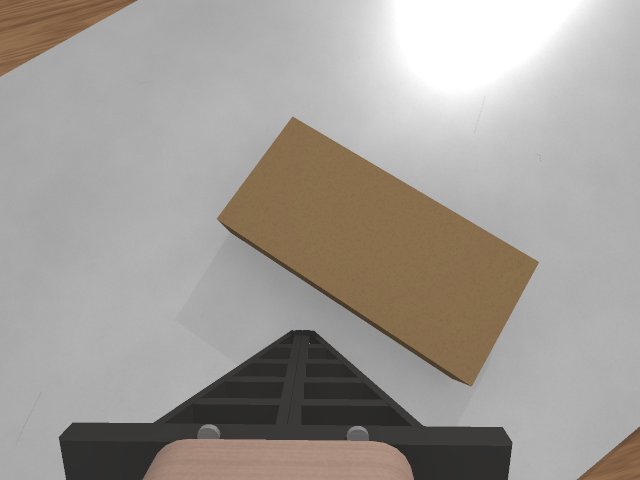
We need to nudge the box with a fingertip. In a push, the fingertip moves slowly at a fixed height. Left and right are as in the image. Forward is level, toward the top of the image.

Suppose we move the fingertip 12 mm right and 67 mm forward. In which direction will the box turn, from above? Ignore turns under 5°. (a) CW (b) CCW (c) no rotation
a

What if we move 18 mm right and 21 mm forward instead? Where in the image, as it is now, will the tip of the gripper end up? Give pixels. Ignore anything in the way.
(346, 282)

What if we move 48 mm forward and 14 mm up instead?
(301, 212)

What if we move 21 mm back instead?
(302, 390)
